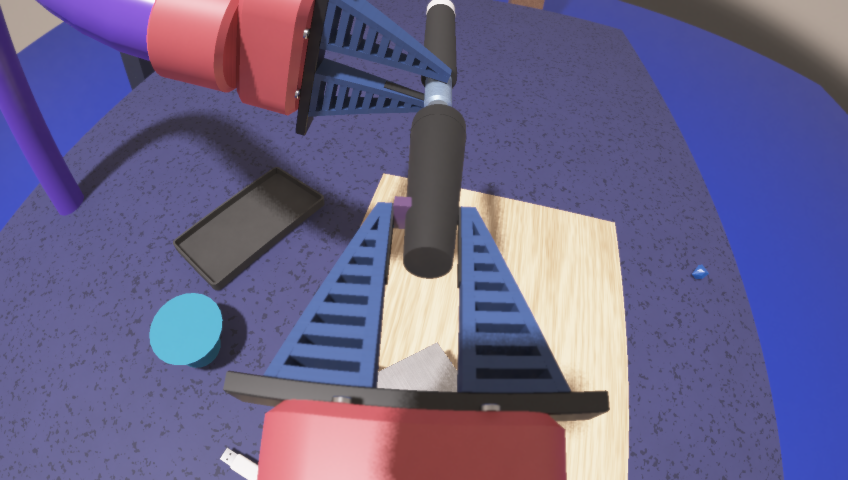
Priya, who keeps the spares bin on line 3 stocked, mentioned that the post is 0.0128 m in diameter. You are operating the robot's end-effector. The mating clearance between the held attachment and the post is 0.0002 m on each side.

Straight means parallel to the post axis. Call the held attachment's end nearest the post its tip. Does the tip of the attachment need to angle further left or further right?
Further left

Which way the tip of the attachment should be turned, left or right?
It should be turned to the left.

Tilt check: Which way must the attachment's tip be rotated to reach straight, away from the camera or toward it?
The tip must be rotated 8° toward the camera.

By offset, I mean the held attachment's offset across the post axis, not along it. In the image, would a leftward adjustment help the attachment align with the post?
Yes

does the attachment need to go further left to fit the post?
yes

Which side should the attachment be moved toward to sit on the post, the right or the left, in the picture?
left

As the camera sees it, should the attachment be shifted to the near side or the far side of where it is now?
the far side

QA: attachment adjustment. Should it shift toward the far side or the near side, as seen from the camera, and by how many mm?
Far side, 2.5 mm
